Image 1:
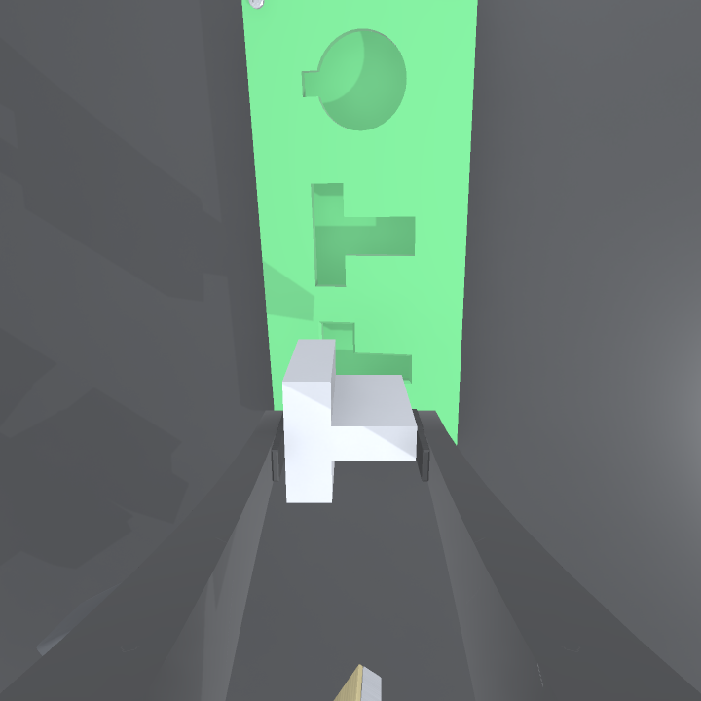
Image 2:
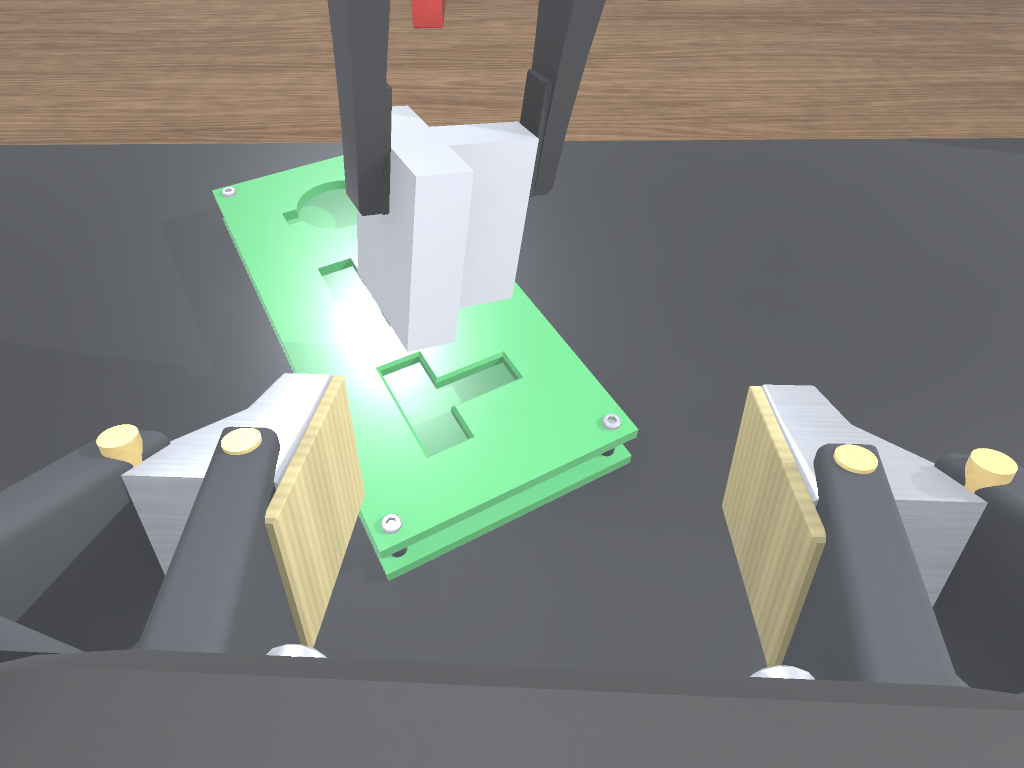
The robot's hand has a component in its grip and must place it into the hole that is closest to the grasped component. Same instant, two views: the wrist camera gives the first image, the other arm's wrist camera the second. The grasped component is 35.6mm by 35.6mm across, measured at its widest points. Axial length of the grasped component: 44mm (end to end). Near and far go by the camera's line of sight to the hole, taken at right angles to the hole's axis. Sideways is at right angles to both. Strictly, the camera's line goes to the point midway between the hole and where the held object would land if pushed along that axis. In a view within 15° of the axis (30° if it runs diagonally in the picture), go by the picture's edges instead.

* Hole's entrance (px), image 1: [365, 367]
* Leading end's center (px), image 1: [350, 388]
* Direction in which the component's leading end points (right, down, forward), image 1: [0.00, -0.27, 0.96]
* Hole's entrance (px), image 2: [458, 386]
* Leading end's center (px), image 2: [444, 298]
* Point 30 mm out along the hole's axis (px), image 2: [452, 313]
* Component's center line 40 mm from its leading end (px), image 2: [457, 153]
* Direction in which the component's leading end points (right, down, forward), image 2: [-0.14, 0.74, 0.65]
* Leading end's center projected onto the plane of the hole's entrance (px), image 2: [451, 377]
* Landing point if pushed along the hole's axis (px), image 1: [365, 357]
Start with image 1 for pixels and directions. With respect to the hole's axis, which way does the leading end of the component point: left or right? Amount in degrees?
Left, 8°
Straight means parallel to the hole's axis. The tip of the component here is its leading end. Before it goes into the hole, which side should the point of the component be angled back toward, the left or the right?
It should be angled back toward the right.
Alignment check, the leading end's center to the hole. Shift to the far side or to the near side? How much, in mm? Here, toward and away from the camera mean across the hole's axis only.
Far side, 3.9 mm
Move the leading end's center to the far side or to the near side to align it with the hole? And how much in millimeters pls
Far side, 3.9 mm
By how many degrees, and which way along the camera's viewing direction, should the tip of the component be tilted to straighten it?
8° toward the camera
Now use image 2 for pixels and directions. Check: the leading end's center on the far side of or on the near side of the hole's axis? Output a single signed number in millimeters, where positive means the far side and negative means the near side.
3.9
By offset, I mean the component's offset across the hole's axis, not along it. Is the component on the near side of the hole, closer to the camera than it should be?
No
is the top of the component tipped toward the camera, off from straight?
no
